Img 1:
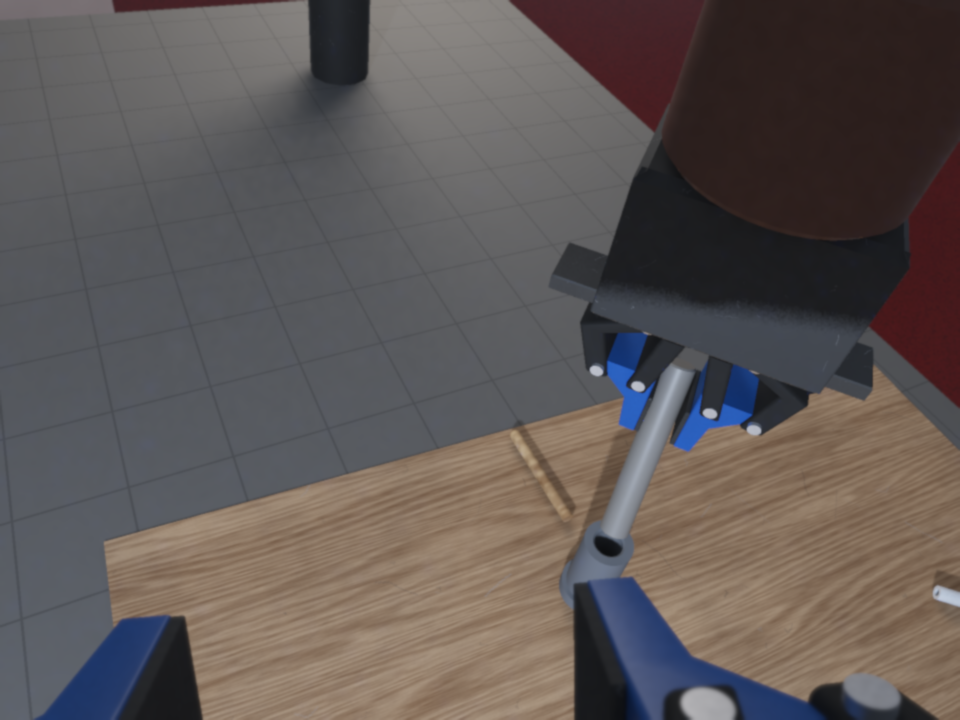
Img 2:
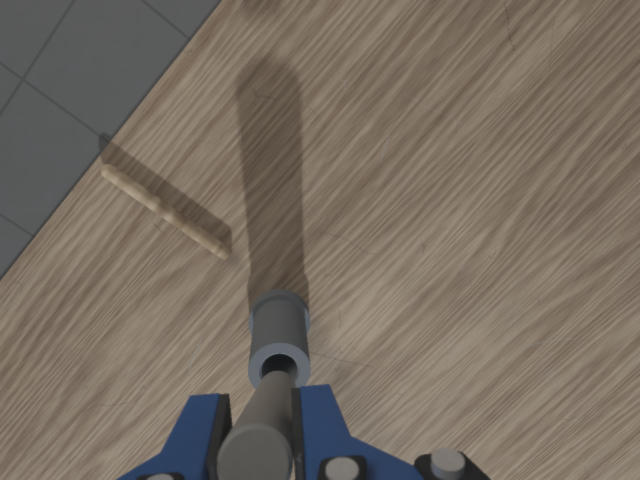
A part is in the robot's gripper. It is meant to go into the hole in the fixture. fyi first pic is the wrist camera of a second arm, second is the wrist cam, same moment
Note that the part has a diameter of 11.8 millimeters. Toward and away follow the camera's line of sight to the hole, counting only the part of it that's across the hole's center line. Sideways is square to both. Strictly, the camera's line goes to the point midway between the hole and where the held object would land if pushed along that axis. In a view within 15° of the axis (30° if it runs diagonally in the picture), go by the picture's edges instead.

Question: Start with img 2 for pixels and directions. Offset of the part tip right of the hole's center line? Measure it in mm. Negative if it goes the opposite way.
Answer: -0.6
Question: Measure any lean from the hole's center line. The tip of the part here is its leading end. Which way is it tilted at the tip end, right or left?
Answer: right
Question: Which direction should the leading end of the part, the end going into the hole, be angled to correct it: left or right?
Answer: left
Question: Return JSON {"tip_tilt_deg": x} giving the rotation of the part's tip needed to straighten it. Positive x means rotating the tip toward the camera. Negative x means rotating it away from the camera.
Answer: {"tip_tilt_deg": 26}
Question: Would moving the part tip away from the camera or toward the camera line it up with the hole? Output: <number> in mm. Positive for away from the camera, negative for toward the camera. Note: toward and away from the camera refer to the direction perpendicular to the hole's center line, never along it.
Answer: -0.6
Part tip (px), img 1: (613, 530)
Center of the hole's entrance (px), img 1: (609, 542)
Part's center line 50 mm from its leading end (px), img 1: (656, 424)
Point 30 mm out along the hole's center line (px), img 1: (628, 504)
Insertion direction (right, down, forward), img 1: [-0.13, 0.68, 0.73]
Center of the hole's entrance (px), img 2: (279, 371)
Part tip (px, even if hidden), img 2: (277, 389)
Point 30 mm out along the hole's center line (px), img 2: (279, 431)
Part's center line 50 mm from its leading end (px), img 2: (266, 426)
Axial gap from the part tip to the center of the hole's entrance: 9.9 mm
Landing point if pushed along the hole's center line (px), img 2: (277, 372)
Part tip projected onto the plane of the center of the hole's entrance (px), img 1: (607, 543)
